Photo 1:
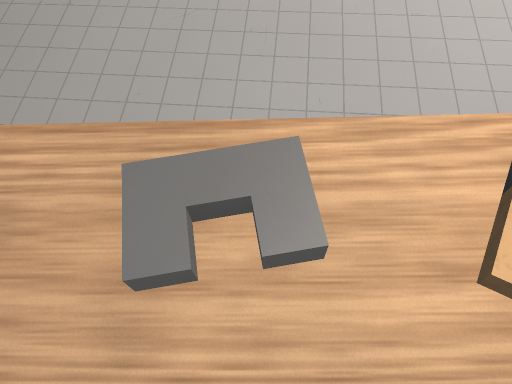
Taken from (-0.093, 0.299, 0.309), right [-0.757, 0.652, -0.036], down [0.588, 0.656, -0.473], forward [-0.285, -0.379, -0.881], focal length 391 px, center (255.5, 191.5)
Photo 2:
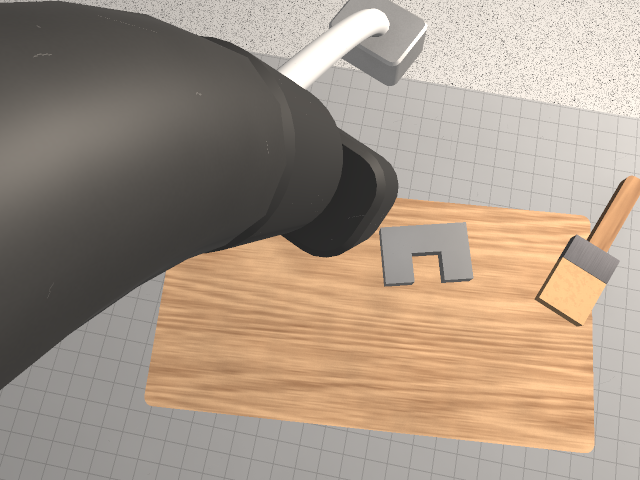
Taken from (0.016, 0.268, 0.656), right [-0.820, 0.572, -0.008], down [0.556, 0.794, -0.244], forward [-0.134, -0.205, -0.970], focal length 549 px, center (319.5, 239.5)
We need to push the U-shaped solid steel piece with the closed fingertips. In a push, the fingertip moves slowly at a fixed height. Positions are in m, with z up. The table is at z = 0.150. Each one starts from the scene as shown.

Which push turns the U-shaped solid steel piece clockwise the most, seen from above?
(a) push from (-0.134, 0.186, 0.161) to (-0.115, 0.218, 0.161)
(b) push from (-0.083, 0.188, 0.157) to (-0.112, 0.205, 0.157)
(b)

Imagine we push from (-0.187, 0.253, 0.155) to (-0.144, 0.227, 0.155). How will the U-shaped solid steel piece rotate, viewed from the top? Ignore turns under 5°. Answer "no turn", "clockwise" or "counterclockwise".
counterclockwise

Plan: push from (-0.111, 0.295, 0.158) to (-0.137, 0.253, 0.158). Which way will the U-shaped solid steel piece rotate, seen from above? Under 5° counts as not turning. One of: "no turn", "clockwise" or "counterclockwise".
counterclockwise

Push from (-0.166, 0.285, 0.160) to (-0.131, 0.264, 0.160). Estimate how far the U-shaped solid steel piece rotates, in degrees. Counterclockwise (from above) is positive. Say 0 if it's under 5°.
-22

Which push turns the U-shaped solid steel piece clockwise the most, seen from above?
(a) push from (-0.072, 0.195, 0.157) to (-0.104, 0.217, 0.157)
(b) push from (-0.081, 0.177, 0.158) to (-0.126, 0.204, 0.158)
(b)

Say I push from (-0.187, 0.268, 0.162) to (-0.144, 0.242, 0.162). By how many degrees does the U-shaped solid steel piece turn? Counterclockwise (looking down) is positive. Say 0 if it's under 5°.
0

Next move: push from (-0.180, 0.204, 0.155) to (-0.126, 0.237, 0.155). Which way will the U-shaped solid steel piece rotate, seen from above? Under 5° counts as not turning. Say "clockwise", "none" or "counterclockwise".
clockwise

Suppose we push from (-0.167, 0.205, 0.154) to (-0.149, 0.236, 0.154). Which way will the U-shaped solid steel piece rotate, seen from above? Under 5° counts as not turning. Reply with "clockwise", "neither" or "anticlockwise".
clockwise

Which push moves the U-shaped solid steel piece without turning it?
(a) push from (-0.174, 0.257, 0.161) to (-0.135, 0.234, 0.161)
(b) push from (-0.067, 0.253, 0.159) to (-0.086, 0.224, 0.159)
(a)
